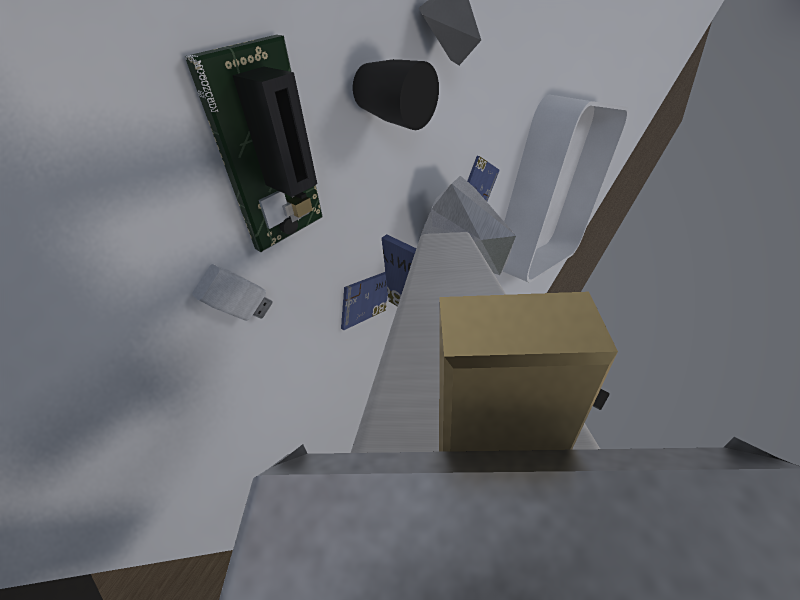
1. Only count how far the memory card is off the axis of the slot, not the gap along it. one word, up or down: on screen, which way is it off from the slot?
down

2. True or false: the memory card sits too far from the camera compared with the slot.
True
